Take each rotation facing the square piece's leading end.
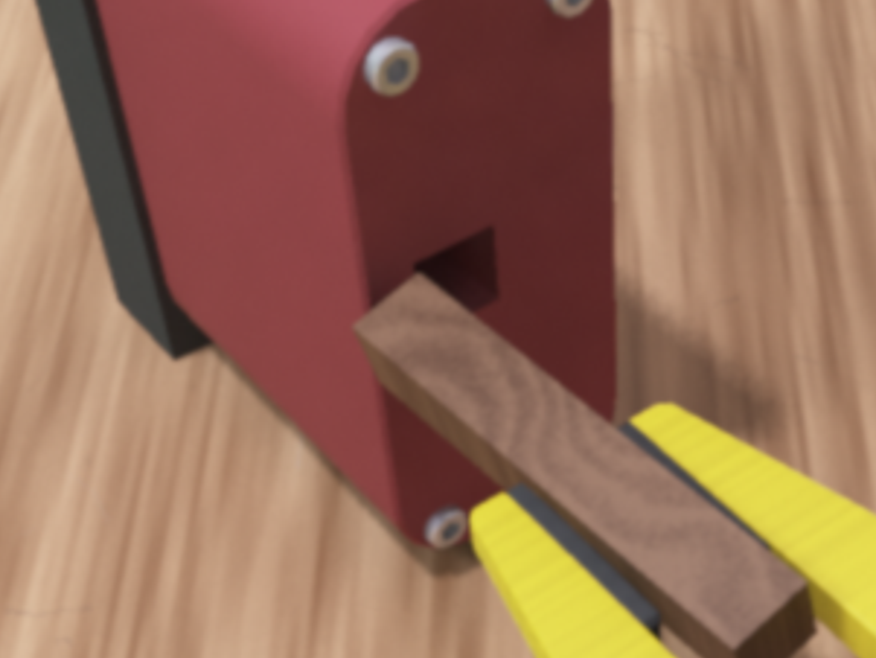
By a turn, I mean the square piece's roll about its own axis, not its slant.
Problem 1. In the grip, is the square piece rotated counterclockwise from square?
no
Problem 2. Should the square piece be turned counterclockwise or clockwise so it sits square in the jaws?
counterclockwise
